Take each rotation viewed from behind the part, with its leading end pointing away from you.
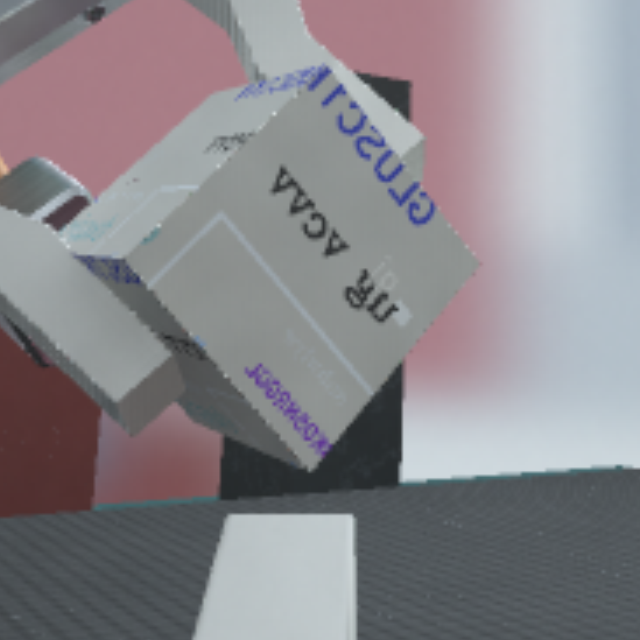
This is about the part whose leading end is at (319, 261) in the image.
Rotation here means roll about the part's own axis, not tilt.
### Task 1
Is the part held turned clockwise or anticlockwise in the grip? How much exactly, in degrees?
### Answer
Clockwise, 5°
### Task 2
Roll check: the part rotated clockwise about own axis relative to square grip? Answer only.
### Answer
Yes
